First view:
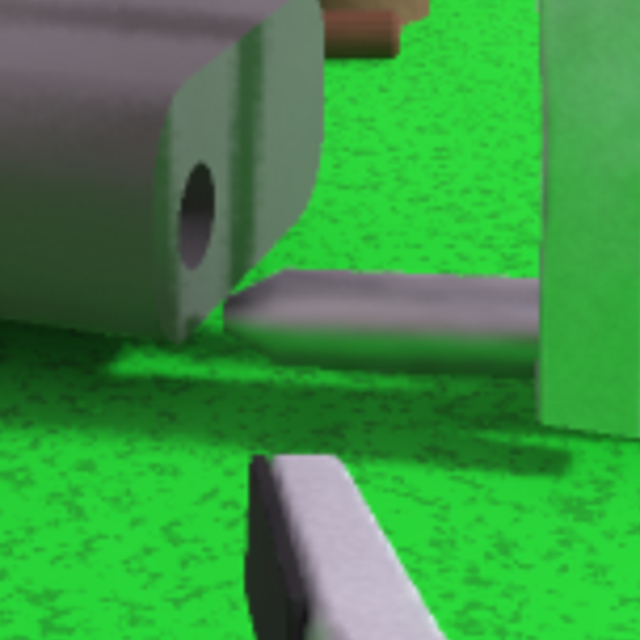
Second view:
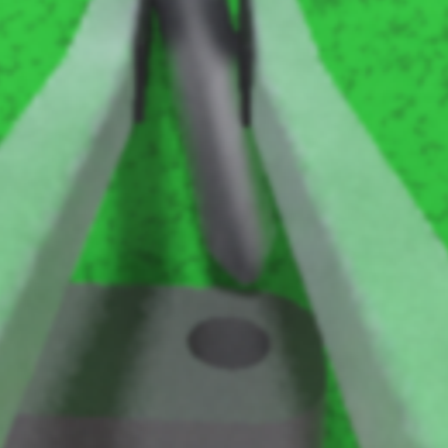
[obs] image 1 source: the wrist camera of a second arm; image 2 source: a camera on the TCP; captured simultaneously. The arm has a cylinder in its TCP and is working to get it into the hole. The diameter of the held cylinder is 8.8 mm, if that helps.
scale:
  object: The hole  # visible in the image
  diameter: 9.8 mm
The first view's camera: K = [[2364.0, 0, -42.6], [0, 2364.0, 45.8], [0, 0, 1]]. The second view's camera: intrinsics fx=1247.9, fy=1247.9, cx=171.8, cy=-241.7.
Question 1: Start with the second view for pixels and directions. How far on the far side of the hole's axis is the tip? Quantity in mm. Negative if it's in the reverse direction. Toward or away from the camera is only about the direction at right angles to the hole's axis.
8.2

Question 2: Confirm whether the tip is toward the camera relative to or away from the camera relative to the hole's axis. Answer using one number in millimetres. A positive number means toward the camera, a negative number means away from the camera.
-8.2

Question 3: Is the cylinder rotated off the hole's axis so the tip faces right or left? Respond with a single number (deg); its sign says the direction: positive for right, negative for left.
13

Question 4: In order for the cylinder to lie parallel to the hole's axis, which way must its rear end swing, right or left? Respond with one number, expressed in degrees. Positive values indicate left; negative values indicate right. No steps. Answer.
-13
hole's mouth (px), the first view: (197, 216)
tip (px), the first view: (225, 315)
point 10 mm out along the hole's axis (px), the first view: (304, 229)
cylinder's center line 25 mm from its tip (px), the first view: (511, 327)
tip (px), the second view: (248, 275)
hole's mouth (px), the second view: (228, 342)
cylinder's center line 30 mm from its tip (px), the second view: (201, 49)
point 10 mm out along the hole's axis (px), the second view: (231, 264)
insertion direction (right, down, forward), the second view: [-0.02, 0.98, 0.18]
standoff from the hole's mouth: 3.4 mm
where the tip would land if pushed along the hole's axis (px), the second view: (247, 301)
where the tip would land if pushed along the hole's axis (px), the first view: (188, 310)

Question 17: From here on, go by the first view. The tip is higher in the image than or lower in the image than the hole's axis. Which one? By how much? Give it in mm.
lower, 8.4 mm

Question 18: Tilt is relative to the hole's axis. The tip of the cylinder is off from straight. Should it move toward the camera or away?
away

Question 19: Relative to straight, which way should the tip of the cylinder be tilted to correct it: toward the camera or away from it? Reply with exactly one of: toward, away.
away
